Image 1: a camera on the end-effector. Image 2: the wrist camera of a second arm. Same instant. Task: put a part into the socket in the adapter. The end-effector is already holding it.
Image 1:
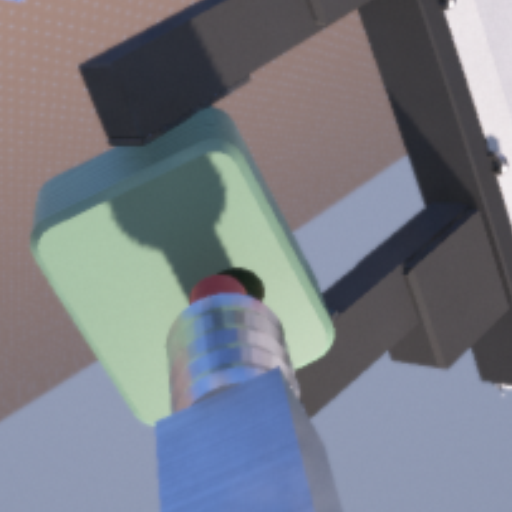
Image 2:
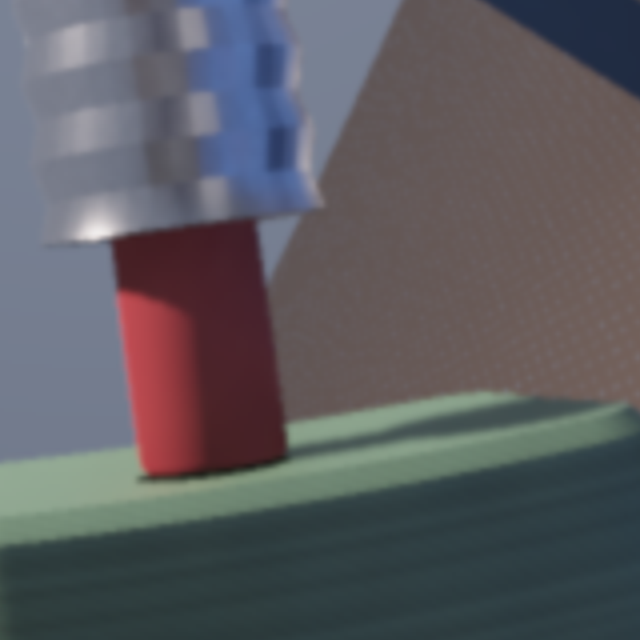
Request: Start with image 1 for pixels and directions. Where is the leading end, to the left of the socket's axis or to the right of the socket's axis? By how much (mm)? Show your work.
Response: Leading end at x=217, y=298, socket at x=235, y=293
Gap along the axis ≈ 0.2 mm
Pushed straight in, it lands at x=217, y=298
Its miss has a component of 18.3 px to the left
Scale that way ≈ 6.7 px/mm
Offset = 18.3 / 6.7 = 2.7 mm
=> Left, 2.7 mm
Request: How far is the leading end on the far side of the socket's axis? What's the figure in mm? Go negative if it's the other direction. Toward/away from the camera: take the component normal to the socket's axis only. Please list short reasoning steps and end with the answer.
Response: Image 1: leading end at x=217, y=298, socket at x=235, y=293
Image 2: leading end at x=215, y=462, socket at x=214, y=469
Let g be the gap along the axis, d the offset away from image 1's camera, and s the offset to the right in image 1
s ≈ -2.7 mm
In image 1 it looks 0.2 mm out along the axis: 0.48 g + 0.88 d + 0.01 s = 0.2
In image 2 it looks 0.4 mm out along the axis: 0.99 g + 0.01 d - 0.1 s = 0.4
Solving: g = 0.1 mm, d = 0.2 mm
=> 0.2
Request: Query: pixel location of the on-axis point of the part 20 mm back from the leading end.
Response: x=229, y=369
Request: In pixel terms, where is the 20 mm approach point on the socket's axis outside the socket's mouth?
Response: x=249, y=363
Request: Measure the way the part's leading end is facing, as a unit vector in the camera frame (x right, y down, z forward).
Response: [-0.05, -0.27, 0.96]
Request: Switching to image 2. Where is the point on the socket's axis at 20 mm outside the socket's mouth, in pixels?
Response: x=167, y=125
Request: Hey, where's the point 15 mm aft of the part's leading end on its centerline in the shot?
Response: x=181, y=210
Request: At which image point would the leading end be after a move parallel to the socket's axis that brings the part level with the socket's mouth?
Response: x=215, y=464
